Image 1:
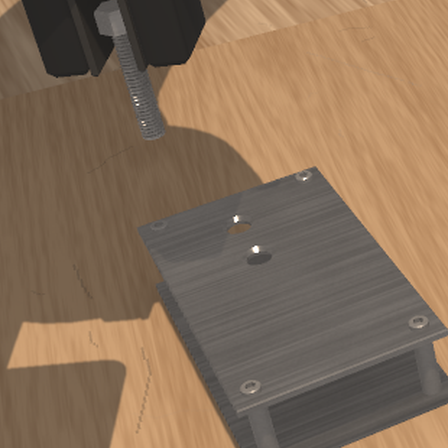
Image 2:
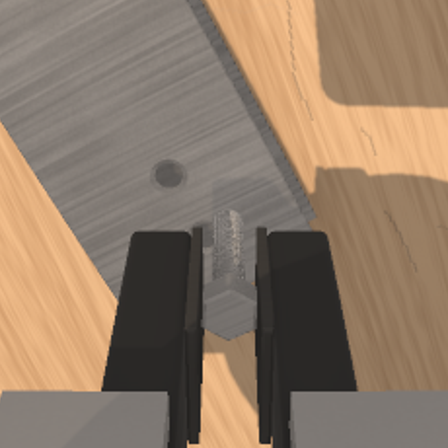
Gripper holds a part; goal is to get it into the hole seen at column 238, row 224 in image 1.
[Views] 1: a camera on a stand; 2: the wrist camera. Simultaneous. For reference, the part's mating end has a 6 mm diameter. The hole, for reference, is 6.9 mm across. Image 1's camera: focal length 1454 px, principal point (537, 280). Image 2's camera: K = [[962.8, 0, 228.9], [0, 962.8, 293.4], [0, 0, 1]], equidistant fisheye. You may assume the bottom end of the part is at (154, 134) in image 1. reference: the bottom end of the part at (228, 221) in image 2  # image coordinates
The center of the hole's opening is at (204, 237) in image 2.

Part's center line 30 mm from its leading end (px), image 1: (120, 23)
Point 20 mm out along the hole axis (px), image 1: (220, 163)
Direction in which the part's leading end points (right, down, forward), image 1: [0.13, 0.83, 0.54]
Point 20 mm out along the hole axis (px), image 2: (202, 275)
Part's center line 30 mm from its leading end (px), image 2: (229, 302)
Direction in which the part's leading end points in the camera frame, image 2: [-0.01, -0.54, 0.84]
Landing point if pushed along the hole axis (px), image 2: (228, 141)
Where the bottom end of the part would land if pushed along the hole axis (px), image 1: (198, 279)
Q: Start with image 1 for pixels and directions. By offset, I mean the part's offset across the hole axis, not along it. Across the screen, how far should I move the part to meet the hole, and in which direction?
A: 14.3 mm to the right
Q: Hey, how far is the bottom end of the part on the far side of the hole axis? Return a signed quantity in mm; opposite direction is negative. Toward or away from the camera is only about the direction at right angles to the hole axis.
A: -22.8
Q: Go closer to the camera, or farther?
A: Farther.
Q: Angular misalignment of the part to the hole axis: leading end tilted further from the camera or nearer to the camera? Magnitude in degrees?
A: Nearer, 2.2 degrees
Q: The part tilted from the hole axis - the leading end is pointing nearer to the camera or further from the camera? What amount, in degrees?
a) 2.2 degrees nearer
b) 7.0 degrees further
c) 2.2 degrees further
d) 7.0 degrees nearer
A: a
